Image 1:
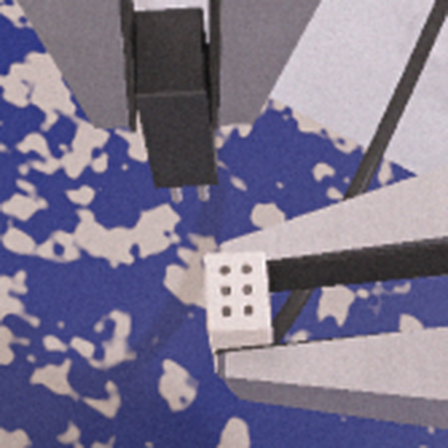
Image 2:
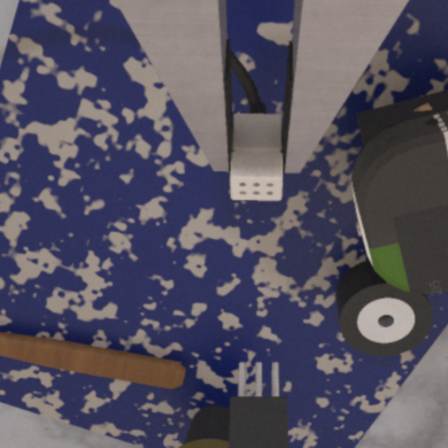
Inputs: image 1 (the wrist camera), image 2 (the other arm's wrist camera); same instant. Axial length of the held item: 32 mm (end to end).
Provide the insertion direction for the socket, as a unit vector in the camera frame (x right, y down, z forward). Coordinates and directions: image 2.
[0.00, -0.76, 0.65]
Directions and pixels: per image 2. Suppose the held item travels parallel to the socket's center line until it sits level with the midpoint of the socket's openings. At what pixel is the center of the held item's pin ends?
[261, 198]
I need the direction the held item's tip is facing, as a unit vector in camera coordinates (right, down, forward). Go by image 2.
[-0.01, -0.75, 0.66]
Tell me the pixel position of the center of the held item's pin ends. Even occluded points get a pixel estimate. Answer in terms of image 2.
[258, 366]
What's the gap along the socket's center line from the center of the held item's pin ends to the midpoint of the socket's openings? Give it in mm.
45 mm
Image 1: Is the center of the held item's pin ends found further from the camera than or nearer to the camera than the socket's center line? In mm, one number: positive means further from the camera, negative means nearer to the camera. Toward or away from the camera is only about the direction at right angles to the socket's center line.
-1
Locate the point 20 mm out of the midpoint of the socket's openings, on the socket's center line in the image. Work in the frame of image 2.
[254, 256]
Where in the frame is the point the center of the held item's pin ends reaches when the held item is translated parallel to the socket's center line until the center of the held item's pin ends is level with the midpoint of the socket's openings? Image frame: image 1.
[213, 298]
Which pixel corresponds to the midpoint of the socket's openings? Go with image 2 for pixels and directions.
[256, 189]
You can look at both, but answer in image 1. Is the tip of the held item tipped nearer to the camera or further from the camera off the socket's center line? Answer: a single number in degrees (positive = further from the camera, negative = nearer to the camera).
1
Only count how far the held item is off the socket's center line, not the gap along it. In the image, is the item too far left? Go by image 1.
Yes
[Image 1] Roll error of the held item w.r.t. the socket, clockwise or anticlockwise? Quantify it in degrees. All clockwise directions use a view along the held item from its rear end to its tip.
0°
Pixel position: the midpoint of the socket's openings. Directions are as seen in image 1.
[236, 289]
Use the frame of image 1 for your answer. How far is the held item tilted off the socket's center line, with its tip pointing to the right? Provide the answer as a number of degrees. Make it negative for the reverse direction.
-1
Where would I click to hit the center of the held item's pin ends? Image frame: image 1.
[189, 172]
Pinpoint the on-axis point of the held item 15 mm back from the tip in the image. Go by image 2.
[258, 440]
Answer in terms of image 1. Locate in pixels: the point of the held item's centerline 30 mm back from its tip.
[170, 59]
